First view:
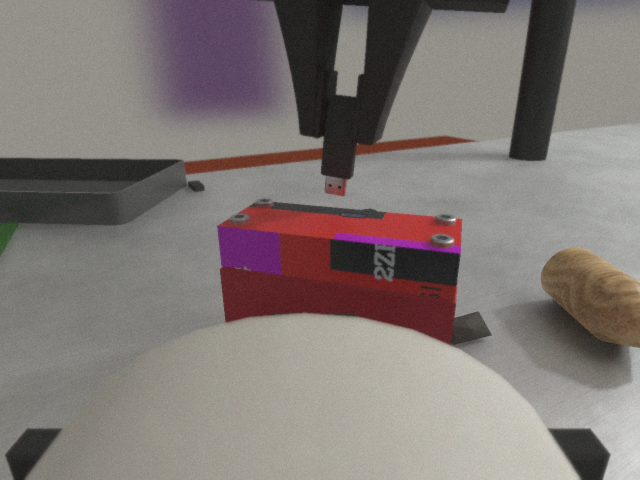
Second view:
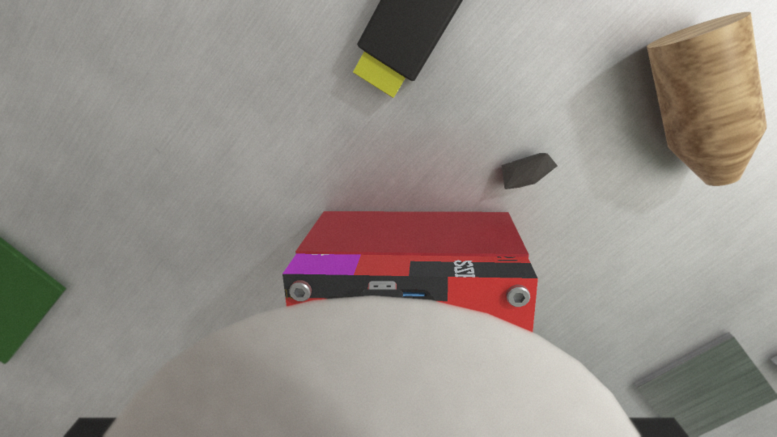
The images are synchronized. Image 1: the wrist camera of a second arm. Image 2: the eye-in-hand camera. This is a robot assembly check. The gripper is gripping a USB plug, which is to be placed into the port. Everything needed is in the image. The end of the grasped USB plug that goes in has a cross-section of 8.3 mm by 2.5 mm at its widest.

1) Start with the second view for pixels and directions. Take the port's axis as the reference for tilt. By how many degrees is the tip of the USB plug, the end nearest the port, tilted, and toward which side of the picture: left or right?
5° to the left
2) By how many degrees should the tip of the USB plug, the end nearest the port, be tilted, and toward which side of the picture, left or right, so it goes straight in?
5° to the right
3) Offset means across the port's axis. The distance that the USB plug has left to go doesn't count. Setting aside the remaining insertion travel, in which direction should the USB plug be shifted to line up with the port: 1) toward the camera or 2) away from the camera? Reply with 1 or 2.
2
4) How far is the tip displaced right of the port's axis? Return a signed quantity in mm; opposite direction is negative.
-9.8
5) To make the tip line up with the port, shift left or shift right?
right
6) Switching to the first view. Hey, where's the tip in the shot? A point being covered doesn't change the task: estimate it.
(335, 194)
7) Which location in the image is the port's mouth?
(353, 215)
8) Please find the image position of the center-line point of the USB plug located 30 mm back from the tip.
(343, 110)
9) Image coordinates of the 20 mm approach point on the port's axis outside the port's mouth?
(354, 159)
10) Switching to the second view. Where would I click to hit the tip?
(382, 284)
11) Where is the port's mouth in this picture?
(413, 296)
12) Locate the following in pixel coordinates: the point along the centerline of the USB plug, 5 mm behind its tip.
(382, 293)
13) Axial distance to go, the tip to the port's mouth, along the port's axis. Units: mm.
5.2 mm
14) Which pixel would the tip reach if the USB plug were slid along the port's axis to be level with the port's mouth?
(384, 276)
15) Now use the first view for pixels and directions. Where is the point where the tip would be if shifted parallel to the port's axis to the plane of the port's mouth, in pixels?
(334, 207)
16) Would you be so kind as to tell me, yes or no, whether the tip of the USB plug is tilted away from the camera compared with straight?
Yes
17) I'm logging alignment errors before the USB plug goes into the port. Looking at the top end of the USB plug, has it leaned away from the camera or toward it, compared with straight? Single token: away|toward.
toward
